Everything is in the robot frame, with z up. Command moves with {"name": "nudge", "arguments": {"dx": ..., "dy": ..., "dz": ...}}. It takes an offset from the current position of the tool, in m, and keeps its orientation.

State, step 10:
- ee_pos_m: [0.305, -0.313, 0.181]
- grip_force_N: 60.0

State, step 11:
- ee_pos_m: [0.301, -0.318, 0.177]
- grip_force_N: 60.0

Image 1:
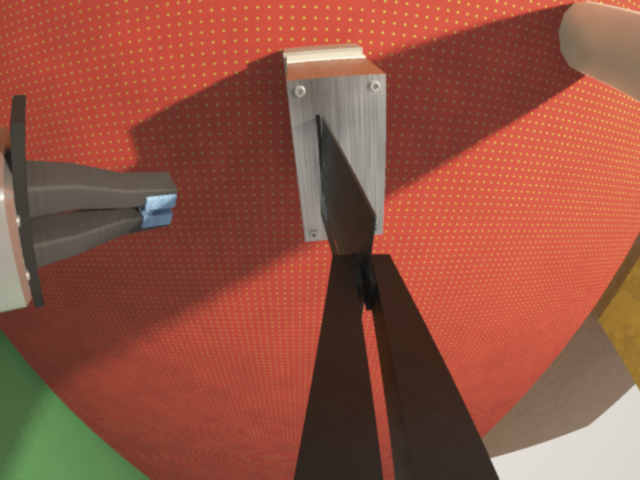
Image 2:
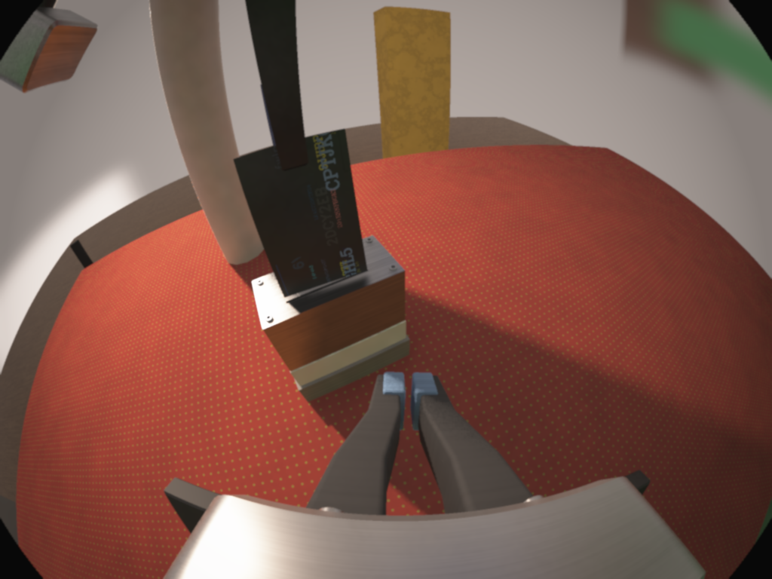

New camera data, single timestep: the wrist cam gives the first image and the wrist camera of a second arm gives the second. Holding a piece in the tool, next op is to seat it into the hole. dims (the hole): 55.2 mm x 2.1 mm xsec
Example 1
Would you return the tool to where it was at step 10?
{"name": "nudge", "arguments": {"dx": 0.004, "dy": 0.005, "dz": 0.004}}
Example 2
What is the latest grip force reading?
60.0 N
